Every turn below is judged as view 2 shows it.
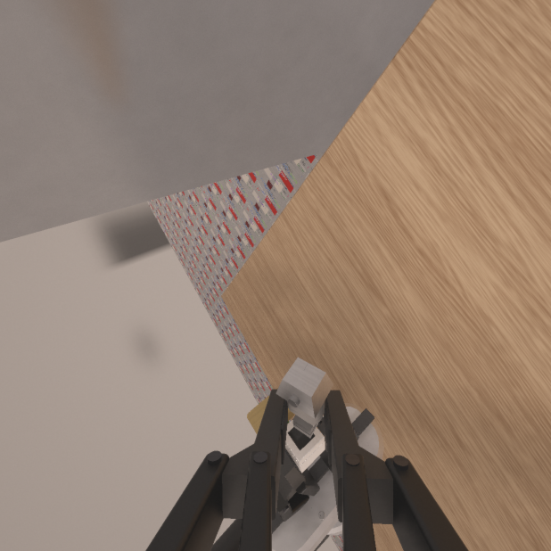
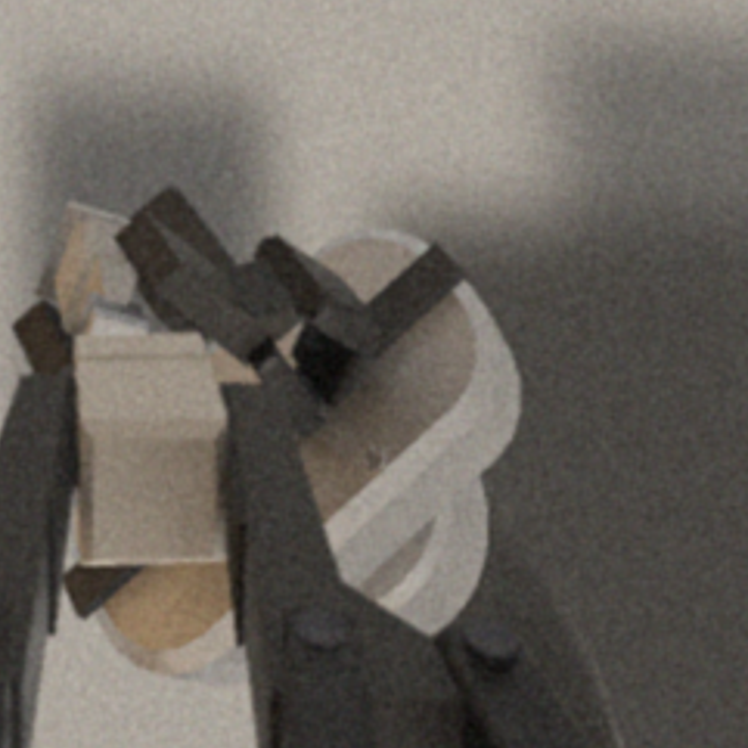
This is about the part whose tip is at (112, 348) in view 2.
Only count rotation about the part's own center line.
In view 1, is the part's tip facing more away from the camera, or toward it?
away

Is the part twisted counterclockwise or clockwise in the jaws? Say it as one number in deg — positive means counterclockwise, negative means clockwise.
+32
